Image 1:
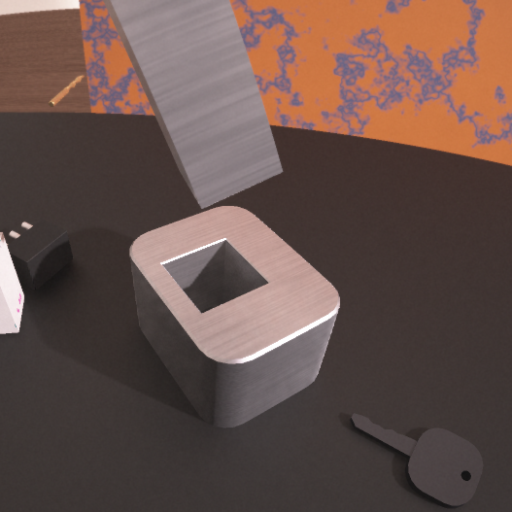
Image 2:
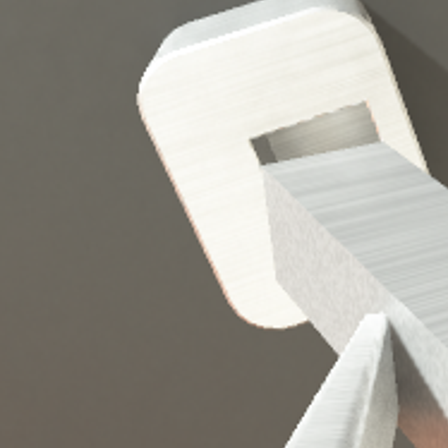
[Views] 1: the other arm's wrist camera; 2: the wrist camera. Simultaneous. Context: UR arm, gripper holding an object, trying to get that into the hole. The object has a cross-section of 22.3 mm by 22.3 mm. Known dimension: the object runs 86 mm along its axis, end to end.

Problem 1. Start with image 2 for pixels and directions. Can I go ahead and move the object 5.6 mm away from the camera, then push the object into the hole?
Not yet. Swing the object's tail end 18° left and 6° towards the camera, pivoting on its leading end. Roll it 14° counterclockwise, as seen from its tail end. Then make that move, and guide it straight in.

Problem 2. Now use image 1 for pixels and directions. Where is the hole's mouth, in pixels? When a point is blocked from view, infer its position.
(214, 272)

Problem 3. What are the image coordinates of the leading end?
(228, 172)

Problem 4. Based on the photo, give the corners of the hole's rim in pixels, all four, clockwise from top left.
(162, 263), (225, 238), (269, 281), (201, 312)

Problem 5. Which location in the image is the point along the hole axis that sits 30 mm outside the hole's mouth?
(217, 195)

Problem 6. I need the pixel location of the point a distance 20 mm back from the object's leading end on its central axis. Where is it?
(204, 106)

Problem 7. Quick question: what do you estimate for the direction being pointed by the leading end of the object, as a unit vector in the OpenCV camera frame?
[0.34, 0.68, 0.66]

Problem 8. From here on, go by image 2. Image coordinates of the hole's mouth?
(329, 174)

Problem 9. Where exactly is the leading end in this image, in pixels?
(329, 209)

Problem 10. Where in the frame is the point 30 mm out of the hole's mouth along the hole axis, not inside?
(336, 218)

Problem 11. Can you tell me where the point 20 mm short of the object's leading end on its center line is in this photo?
(373, 251)

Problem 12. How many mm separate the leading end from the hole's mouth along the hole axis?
41.1 mm

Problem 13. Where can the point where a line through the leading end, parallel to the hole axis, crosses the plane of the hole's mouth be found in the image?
(322, 150)

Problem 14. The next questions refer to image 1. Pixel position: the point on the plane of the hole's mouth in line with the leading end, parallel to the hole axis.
(223, 283)
